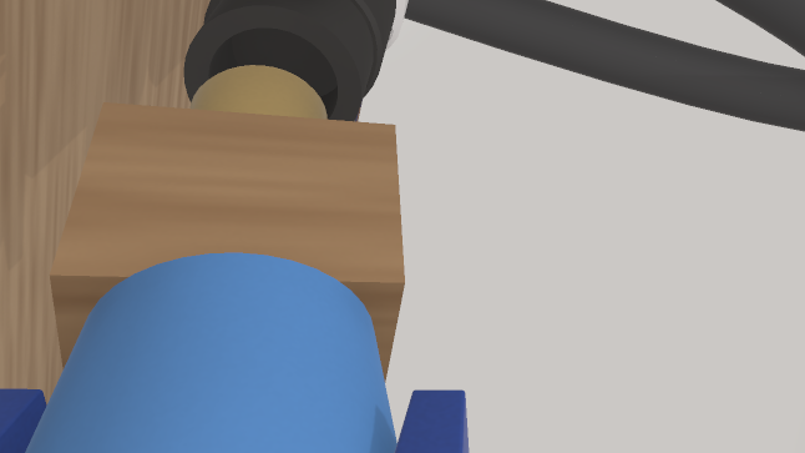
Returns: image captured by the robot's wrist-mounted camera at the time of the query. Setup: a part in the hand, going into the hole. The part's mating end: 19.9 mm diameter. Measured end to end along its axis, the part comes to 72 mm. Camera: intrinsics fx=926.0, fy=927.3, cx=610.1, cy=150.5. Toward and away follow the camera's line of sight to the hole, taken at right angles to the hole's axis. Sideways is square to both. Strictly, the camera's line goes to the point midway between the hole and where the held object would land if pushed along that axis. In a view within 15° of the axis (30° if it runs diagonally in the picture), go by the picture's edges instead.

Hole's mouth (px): (273, 85)
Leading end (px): (260, 114)
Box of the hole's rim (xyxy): [208, 28, 337, 139]
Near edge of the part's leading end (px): (284, 70)
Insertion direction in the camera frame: [-0.09, -0.50, 0.86]
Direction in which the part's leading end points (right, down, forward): [-0.21, -0.65, 0.73]
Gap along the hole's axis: 10.1 mm
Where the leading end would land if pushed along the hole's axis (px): (274, 85)
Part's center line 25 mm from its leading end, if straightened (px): (216, 204)

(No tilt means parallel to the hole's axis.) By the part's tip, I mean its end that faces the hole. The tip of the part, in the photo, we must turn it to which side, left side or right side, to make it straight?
right

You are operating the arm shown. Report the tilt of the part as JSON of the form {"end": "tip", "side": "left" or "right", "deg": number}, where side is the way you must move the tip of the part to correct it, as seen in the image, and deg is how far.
{"end": "tip", "side": "right", "deg": 11.7}

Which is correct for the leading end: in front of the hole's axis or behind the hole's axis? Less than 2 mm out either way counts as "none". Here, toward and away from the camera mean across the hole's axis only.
none

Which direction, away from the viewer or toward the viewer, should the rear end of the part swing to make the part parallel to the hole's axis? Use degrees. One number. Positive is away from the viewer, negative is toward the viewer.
-5.8
